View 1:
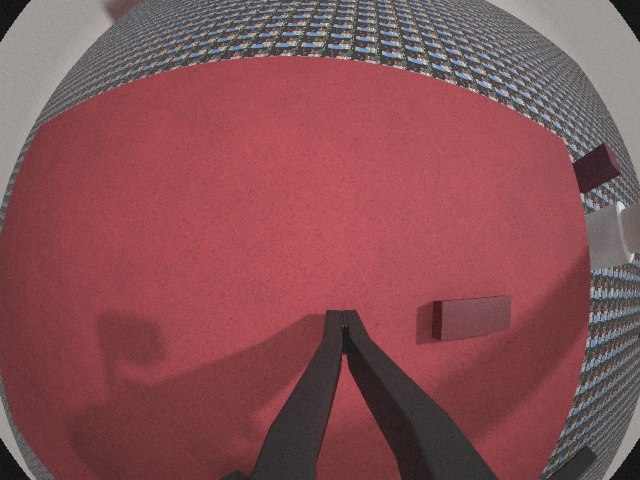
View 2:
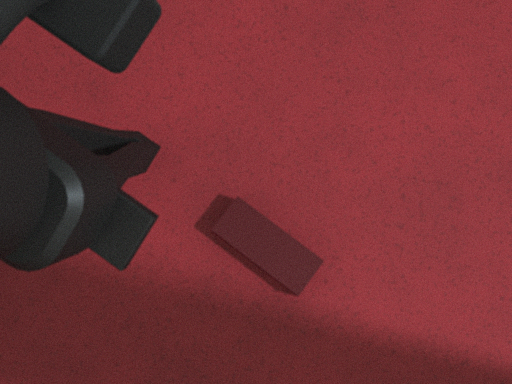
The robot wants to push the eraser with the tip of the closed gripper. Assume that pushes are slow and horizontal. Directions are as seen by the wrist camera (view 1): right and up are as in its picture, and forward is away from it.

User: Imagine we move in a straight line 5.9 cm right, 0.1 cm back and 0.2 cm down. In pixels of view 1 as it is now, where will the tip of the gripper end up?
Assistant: (443, 320)

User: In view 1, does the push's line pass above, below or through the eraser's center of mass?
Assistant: Through it

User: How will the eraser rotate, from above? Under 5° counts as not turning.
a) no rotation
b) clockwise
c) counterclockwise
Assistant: a

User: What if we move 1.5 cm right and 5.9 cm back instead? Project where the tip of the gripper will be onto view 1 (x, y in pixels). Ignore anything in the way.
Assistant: (406, 386)

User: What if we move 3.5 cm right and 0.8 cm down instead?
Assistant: (404, 333)

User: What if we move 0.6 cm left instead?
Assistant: (329, 324)

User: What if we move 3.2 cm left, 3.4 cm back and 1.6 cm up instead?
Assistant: (261, 315)
